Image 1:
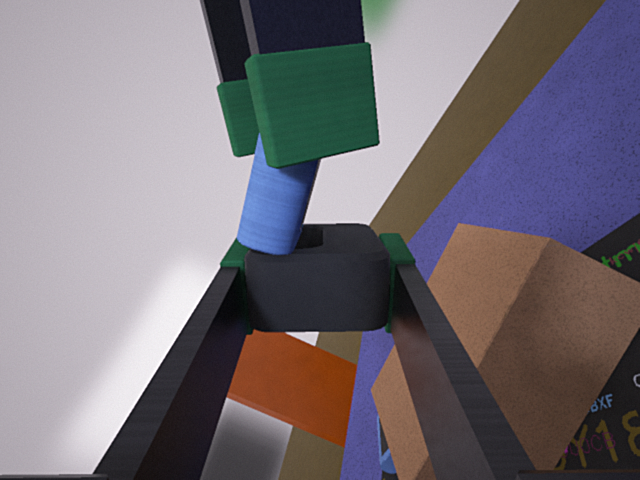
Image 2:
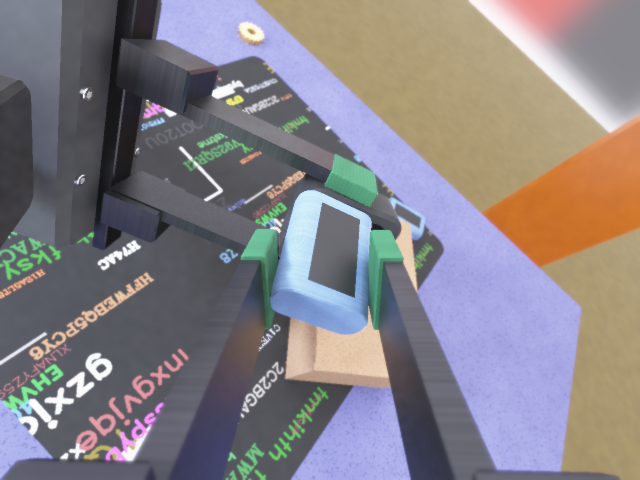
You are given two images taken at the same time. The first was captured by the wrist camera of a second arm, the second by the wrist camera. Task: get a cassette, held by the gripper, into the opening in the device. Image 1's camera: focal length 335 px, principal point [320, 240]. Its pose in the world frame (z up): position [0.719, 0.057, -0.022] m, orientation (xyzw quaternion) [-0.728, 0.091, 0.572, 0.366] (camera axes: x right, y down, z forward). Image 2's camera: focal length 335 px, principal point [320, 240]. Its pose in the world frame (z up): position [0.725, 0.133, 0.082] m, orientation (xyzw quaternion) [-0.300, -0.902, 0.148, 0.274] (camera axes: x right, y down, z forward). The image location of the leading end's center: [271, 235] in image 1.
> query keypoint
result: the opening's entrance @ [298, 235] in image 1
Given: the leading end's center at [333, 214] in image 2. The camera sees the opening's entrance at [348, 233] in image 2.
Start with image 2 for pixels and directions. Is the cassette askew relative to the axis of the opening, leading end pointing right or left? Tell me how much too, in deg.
right, 12°
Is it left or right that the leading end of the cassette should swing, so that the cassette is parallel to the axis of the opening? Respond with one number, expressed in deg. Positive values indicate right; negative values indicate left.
-12
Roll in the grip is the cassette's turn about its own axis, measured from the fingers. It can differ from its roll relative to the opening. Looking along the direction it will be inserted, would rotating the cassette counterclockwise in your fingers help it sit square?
Yes
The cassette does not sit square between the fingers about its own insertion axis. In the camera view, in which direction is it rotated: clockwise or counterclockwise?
Clockwise
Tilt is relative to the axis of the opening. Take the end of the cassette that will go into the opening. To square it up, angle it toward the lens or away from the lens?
Away from the lens
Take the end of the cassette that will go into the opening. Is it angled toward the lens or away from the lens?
Toward the lens
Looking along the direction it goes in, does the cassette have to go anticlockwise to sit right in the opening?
Yes
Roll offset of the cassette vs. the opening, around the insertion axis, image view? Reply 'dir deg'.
cw 2
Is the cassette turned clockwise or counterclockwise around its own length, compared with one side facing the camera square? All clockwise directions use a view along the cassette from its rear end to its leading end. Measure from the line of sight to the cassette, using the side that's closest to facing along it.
clockwise
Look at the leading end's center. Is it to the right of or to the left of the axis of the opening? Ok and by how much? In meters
left, 0.0046 m
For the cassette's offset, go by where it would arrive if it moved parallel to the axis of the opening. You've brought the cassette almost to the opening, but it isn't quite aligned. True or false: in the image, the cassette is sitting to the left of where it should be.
True
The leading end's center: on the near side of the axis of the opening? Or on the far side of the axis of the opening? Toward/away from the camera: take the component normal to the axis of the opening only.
near side
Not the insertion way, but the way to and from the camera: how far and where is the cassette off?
11.5 mm too close to the camera
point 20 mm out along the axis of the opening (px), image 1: [296, 171]
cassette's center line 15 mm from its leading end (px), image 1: [284, 184]
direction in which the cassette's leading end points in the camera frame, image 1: [-0.27, 0.92, 0.28]
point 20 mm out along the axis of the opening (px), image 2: [354, 262]
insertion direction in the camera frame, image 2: [-0.04, -0.55, 0.83]
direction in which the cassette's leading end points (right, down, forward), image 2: [0.13, -0.73, 0.67]
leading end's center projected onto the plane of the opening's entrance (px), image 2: [332, 211]
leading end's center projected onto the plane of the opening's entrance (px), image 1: [272, 243]
